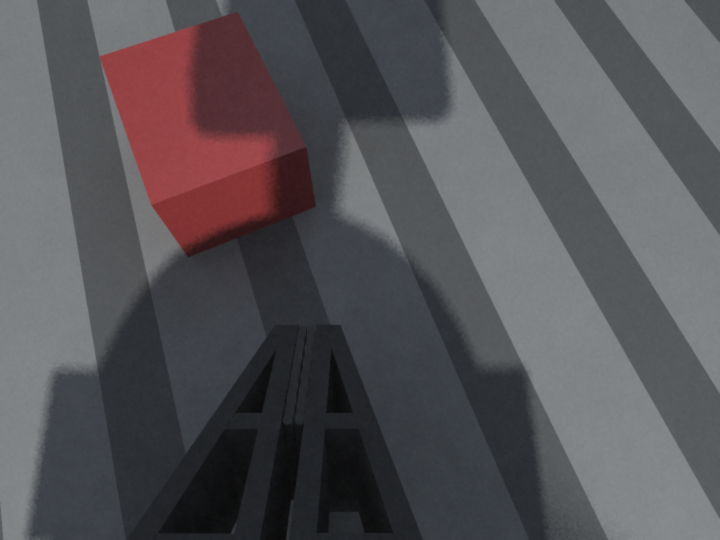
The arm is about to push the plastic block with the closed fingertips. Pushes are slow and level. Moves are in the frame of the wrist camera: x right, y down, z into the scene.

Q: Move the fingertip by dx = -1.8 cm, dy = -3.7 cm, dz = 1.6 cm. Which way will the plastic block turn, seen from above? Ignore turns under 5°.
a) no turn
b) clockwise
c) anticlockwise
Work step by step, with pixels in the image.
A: The push goes from [310, 361] to [234, 185].
In the image, it goes mostly up.
The center of mass is at [212, 135]. Projected to the push's height, it's at [210, 129].
The push's line passes through the center of mass.
Pushing up, through the center of mass, slides it with almost no turn.
Answer: a
